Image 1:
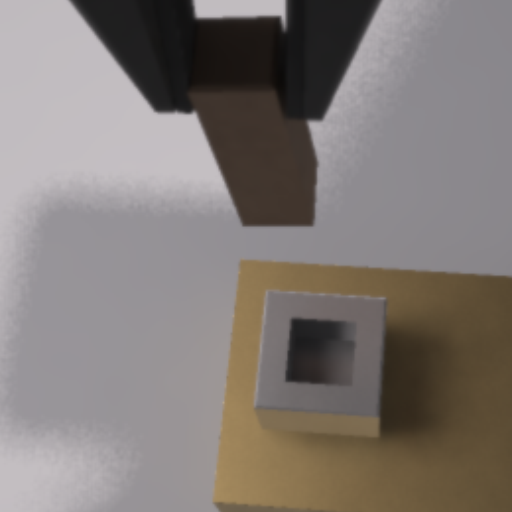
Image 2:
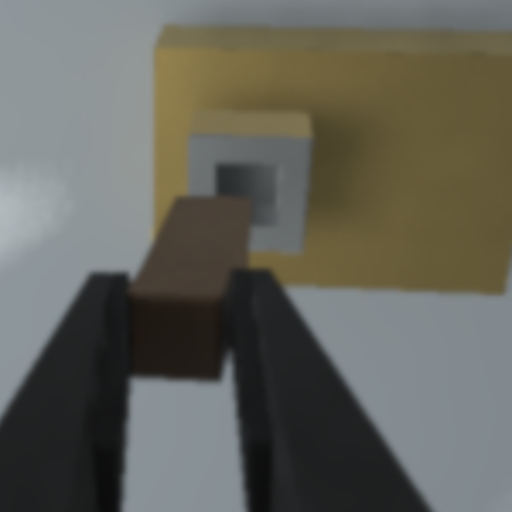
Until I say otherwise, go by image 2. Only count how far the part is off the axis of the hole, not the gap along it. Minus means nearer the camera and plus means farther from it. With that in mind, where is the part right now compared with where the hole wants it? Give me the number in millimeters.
-10.0 mm
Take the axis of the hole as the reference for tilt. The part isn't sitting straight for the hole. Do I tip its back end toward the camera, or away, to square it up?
Away
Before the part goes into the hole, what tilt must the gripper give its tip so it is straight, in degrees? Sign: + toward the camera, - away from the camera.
+2°
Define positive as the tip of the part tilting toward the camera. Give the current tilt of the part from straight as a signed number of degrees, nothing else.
-2
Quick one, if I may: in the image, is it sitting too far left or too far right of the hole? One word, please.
left
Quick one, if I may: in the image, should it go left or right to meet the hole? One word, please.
right
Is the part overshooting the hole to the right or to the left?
left
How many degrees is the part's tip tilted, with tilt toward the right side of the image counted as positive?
5°
